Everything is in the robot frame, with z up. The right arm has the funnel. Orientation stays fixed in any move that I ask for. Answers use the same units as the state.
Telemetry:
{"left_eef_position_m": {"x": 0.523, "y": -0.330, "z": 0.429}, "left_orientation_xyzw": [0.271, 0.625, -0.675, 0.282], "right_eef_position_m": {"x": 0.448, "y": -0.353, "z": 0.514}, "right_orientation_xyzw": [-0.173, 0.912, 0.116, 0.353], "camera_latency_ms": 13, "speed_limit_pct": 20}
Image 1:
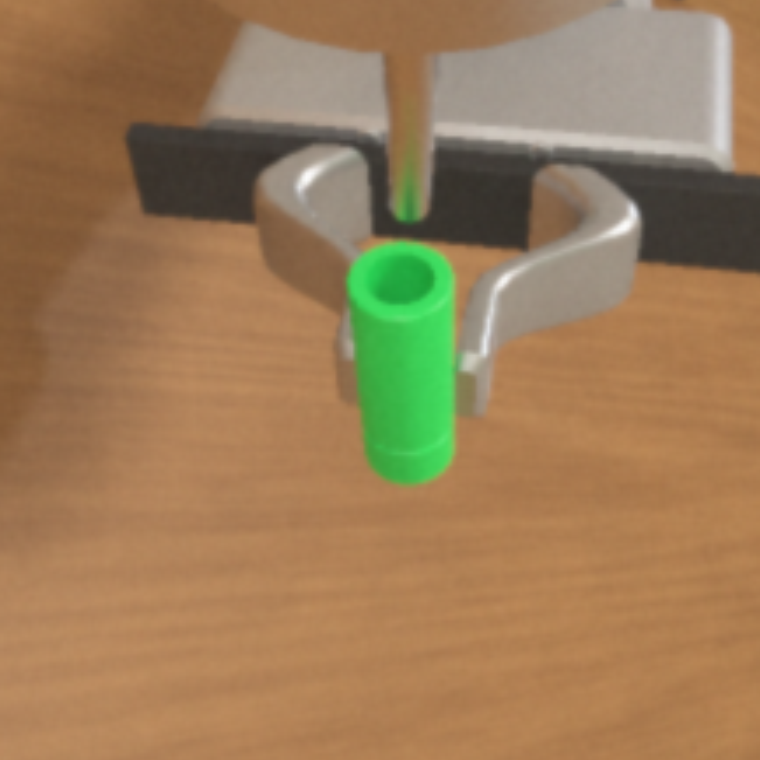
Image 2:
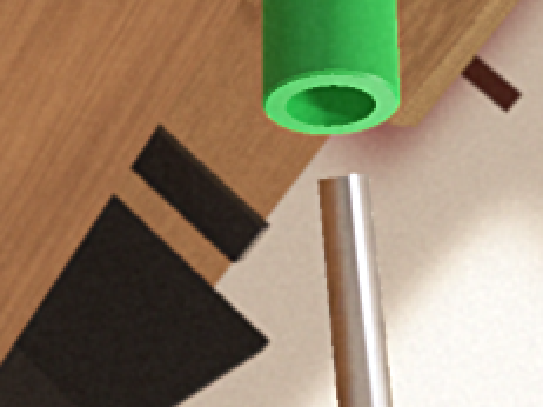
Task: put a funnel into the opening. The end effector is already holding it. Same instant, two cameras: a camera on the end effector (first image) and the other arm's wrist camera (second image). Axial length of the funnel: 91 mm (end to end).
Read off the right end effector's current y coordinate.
-0.353
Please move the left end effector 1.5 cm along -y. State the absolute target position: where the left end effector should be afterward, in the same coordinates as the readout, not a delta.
{"x": 0.523, "y": -0.345, "z": 0.429}
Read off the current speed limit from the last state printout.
20%
